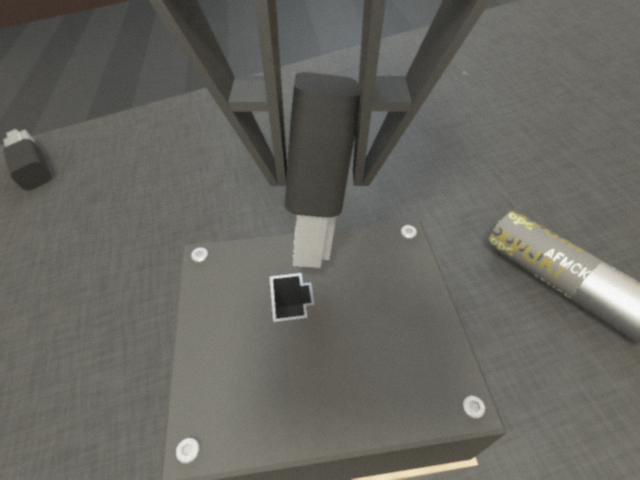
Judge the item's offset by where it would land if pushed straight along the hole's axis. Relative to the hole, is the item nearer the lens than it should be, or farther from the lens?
Farther
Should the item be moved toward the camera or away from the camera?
toward the camera
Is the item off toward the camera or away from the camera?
away from the camera
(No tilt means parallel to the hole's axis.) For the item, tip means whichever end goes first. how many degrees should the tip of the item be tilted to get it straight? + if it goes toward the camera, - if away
-14°
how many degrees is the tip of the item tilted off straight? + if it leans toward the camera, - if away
+14°
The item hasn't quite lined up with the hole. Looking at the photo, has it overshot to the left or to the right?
It has overshot to the right.
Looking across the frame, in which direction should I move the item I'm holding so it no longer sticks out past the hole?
To the left.
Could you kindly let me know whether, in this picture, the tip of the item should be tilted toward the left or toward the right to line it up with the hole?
The tip should be tilted toward the right.
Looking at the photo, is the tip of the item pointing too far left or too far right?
It's pointing too far left.
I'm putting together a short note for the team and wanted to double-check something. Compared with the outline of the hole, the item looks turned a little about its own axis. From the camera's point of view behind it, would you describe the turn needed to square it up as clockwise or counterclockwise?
Counterclockwise
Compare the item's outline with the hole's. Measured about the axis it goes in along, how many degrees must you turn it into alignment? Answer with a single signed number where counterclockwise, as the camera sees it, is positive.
+8 degrees
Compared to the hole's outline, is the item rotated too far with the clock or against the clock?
with
